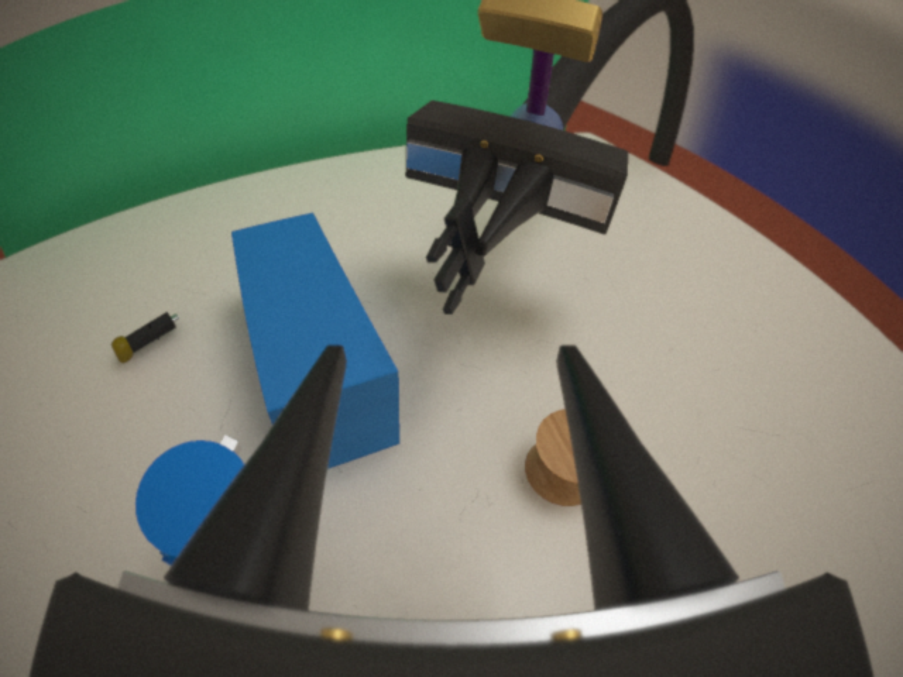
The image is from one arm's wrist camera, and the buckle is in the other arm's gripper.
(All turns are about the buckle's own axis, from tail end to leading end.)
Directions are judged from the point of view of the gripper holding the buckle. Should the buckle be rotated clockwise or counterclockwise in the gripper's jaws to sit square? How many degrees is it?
20° counterclockwise
